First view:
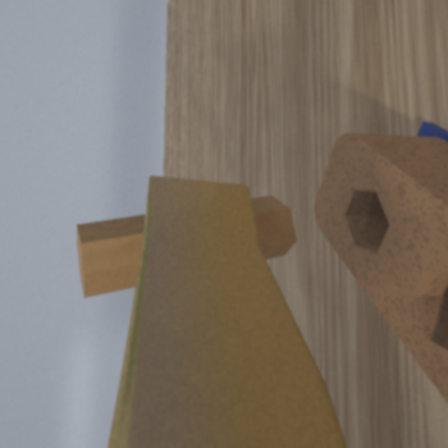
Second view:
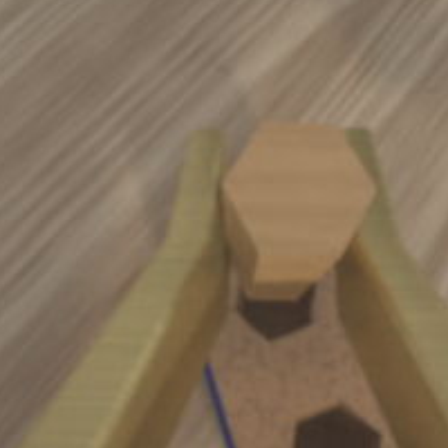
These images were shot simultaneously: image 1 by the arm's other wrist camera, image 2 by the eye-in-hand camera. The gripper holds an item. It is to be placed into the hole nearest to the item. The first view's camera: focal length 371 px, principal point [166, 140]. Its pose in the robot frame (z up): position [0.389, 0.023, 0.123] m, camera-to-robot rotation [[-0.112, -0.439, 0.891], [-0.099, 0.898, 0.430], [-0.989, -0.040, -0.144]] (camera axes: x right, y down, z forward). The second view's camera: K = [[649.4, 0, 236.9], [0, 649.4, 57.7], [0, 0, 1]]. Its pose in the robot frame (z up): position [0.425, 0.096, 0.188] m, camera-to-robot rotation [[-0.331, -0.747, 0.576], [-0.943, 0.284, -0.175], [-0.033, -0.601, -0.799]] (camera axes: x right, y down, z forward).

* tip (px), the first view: [278, 225]
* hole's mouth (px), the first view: [363, 219]
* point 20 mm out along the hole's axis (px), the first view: [292, 219]
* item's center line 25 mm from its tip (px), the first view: [187, 241]
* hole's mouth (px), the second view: [275, 294]
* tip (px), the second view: [272, 258]
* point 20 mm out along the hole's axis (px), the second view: [277, 259]
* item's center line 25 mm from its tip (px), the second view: [282, 231]
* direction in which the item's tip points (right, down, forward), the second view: [-0.01, 0.42, 0.91]
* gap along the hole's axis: 24 mm
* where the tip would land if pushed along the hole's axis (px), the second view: [270, 301]
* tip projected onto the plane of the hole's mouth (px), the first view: [363, 225]
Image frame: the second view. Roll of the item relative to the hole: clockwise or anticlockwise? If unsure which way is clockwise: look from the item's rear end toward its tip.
clockwise
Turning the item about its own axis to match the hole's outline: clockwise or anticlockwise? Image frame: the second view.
anticlockwise
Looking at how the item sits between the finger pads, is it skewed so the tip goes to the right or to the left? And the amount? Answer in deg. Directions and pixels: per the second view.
4 deg left
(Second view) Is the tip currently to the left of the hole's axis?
yes
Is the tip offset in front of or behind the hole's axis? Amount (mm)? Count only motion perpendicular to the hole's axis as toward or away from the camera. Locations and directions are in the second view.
1 mm in front
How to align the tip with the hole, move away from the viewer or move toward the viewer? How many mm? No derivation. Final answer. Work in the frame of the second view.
1 mm away
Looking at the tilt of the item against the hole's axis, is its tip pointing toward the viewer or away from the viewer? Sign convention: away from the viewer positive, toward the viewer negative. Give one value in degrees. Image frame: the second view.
12
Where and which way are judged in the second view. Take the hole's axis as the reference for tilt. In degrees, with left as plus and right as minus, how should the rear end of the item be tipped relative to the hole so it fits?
+3°
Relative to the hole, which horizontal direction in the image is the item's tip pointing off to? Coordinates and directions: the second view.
Left
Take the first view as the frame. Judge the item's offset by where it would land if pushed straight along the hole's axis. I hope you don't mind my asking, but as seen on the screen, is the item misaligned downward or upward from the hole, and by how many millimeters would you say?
Downward, 2 mm
